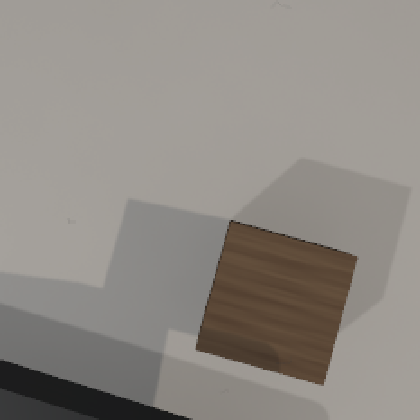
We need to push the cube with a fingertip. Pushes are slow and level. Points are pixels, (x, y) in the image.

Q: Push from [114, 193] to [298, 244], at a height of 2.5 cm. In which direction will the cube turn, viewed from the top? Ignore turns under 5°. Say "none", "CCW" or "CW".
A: CW
